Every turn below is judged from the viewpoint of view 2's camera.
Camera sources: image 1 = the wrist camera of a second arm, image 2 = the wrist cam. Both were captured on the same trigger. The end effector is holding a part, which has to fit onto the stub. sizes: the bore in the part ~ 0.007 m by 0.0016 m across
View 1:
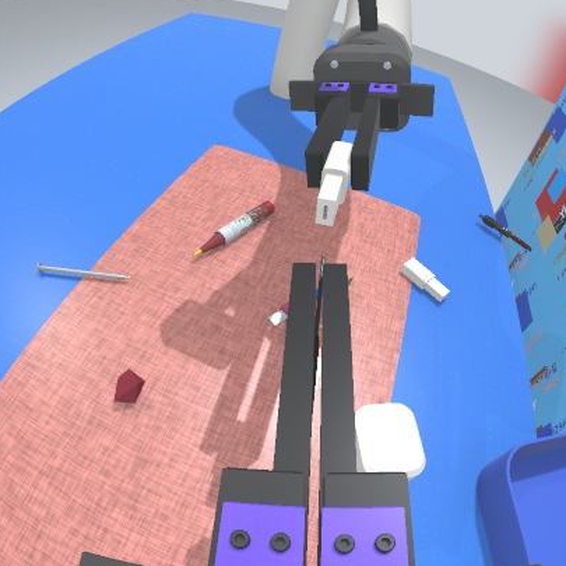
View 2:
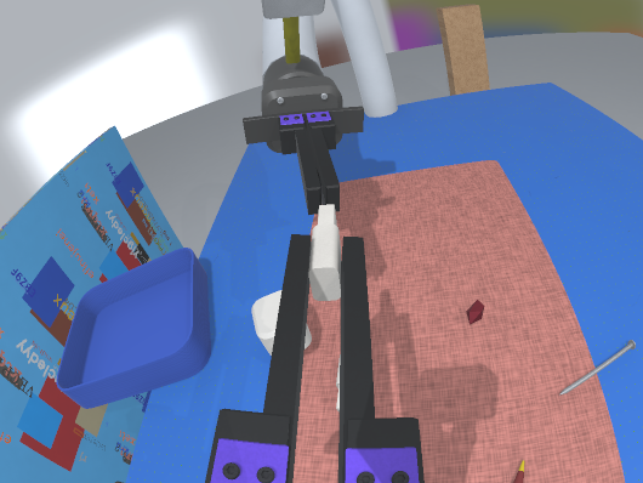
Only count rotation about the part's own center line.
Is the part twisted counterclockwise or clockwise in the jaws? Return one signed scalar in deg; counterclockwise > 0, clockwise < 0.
8
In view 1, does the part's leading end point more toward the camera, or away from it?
toward
